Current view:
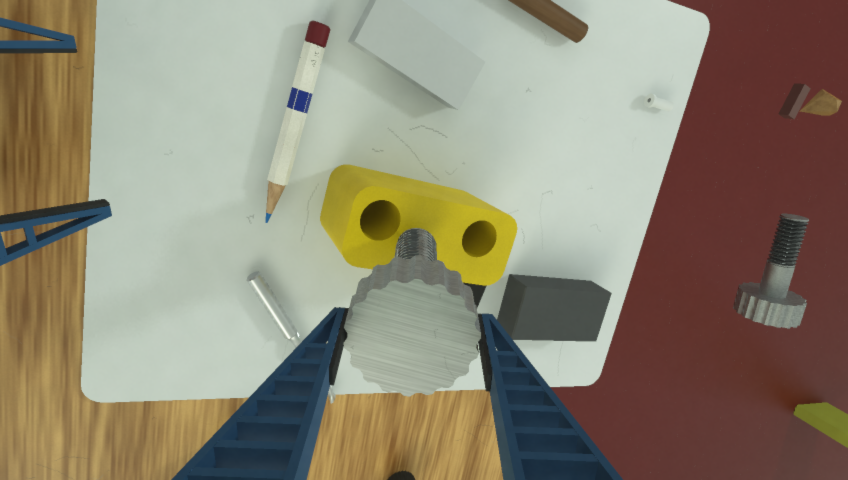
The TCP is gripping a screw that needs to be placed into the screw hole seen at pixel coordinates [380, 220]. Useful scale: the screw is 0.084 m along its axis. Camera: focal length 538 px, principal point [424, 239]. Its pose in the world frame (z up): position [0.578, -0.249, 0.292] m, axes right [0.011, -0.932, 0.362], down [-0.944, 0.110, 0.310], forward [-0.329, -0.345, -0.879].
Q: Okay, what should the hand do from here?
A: Swing the screw's back end 21° right and 3° up in the image, pivoting on its tip. Move the screw 16.6 mm left and 13.4 mm up in the image. Then slide it straight in.
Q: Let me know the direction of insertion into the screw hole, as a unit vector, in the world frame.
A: [0.00, 0.00, -1.00]
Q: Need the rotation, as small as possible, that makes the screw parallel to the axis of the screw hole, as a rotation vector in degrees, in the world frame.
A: [21, 3, 0]
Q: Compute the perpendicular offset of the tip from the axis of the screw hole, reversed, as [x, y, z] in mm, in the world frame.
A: [13.2, 16.7, 0.0]
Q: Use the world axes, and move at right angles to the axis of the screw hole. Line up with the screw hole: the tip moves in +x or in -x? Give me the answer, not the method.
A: +x
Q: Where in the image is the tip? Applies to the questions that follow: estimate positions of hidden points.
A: [416, 245]
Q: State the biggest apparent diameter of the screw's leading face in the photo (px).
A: 37 px
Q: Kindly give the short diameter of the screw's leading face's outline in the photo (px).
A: 34 px
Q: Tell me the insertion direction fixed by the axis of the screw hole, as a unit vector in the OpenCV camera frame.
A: [-0.36, -0.31, 0.88]
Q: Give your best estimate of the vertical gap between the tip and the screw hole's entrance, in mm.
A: 4.7 mm
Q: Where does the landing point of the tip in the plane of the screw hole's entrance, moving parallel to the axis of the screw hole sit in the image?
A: [413, 242]
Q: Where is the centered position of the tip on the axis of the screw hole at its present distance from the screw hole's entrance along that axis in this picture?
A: [383, 223]
